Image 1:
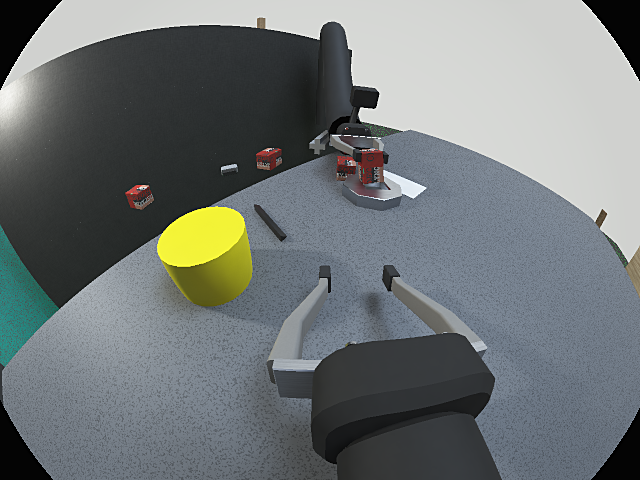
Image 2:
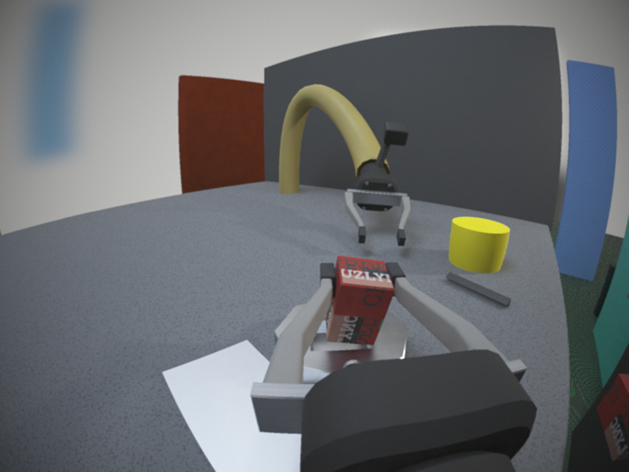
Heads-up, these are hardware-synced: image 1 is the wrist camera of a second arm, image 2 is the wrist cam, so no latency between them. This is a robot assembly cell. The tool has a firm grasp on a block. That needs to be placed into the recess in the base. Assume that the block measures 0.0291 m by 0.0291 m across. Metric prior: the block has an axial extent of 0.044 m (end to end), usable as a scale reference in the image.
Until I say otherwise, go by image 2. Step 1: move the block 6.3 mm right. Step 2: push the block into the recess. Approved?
Not yet. That move goes the wrong way. Swing the block's back end 9° left and 8° away from the camera, pivoting on its tip. Turn it 2° counterclockwise, as seen from its back end. Shift the block 6.3 mm left. Then guide it straight in.
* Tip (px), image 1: (371, 180)
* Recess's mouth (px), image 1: (374, 183)
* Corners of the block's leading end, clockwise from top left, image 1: (359, 179), (377, 177), (383, 182), (364, 184)
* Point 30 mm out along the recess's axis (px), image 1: (378, 164)
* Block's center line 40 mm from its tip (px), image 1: (369, 153)
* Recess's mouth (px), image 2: (338, 331)
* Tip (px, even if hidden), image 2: (348, 328)
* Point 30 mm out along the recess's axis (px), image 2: (340, 292)
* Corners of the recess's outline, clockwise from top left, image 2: (311, 318), (358, 316), (368, 346), (313, 349)
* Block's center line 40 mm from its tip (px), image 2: (363, 277)
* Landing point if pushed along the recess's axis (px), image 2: (347, 333)
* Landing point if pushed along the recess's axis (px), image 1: (370, 183)
